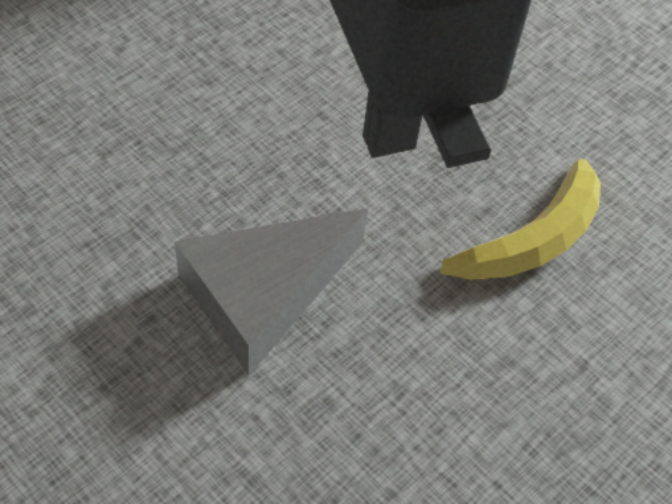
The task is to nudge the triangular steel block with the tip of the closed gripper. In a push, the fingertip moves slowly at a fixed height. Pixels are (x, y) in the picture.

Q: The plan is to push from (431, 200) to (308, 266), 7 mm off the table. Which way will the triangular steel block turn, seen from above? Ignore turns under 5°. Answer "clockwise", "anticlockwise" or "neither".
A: neither
